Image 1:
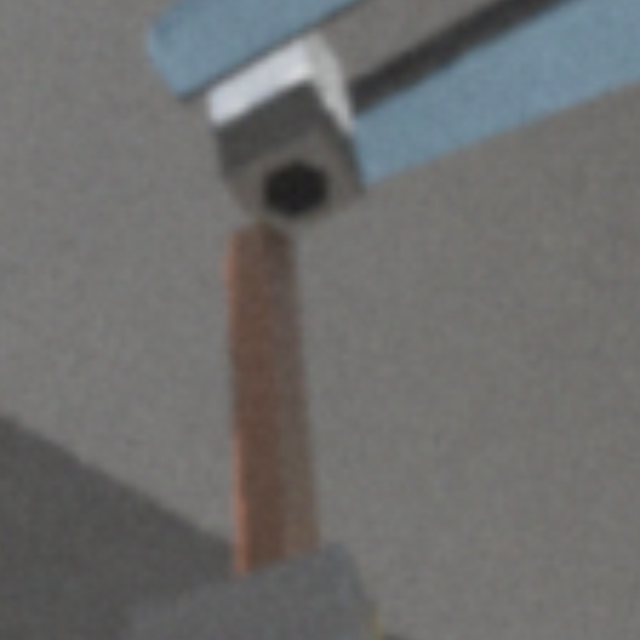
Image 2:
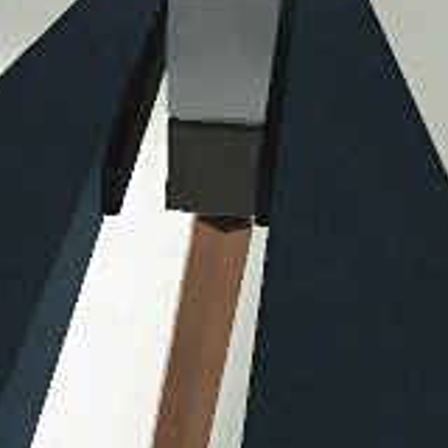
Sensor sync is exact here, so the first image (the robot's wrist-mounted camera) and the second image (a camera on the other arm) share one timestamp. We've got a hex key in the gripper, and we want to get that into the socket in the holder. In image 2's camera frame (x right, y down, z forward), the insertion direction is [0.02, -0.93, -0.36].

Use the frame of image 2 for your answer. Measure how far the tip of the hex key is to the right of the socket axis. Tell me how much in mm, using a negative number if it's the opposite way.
0
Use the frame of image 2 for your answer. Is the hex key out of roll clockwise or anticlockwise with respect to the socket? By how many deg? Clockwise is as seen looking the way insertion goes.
7.3° clockwise
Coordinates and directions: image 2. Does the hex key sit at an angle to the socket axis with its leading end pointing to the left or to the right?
right
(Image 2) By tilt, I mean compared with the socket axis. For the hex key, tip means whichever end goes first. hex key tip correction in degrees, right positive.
-8.3
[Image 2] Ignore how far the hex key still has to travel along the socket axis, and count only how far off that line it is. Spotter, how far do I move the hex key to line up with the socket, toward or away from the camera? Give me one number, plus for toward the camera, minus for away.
+4 mm
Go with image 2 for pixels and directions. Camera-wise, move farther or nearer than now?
Nearer
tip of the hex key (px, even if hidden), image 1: (259,248)
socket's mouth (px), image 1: (295,190)
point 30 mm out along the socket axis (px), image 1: (333,407)
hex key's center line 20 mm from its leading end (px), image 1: (267,370)
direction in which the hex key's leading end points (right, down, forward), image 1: [-0.03, -0.62, 0.78]
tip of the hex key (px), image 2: (224,210)
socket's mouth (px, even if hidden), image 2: (222,186)
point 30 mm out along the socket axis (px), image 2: (216,435)
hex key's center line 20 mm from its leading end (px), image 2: (193,369)
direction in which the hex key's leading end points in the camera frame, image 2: [0.17, -0.92, -0.36]
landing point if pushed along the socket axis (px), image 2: (226,161)
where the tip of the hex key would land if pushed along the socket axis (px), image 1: (254,211)
